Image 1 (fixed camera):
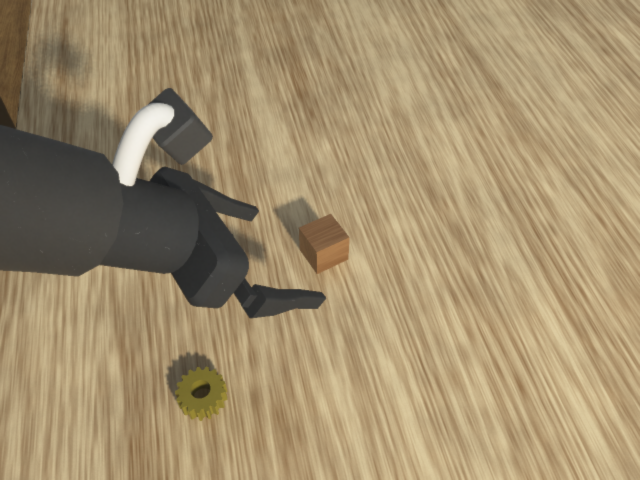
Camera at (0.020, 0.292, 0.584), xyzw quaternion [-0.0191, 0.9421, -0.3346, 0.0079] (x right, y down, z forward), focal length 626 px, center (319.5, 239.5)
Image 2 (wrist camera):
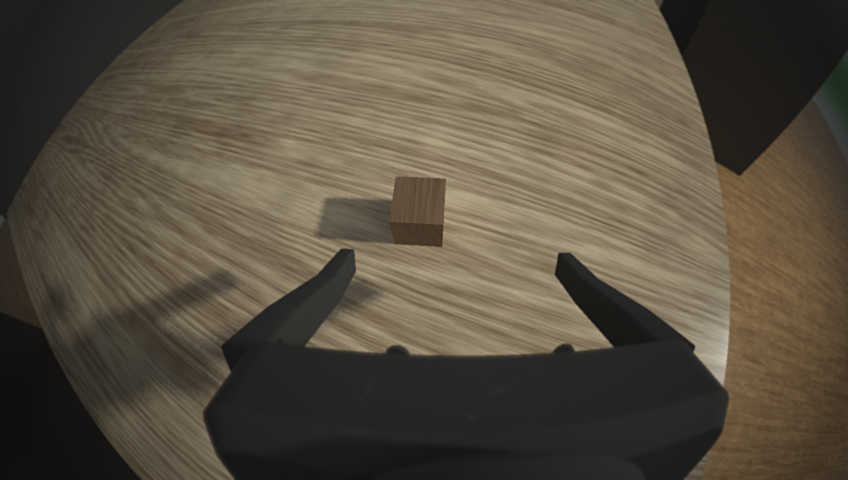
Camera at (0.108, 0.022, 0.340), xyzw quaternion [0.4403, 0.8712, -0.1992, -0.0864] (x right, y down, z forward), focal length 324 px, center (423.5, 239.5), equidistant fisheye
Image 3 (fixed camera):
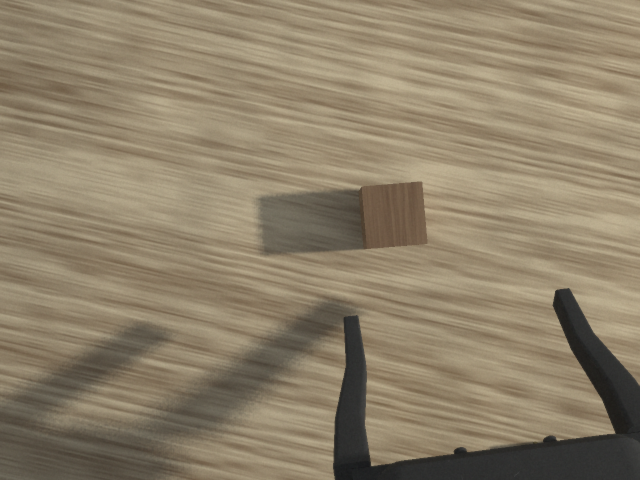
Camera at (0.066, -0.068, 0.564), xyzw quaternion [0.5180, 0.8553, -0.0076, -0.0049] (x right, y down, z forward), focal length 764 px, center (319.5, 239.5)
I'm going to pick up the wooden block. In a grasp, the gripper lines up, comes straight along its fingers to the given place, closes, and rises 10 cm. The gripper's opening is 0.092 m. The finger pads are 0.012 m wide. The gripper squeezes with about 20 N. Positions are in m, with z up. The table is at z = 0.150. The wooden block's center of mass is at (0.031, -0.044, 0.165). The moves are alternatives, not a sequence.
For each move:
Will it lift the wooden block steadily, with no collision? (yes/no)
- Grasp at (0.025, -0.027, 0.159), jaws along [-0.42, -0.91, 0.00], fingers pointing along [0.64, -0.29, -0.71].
no
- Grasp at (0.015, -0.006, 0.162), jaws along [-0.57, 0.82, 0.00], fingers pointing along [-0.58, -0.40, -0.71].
no
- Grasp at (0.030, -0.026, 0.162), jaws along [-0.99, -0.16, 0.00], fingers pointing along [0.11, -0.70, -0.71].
no
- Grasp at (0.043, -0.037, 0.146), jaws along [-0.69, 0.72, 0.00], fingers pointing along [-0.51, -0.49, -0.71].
no
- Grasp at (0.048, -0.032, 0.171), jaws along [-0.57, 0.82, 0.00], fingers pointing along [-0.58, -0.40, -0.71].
no
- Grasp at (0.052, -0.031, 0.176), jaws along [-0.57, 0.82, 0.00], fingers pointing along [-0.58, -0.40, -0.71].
no
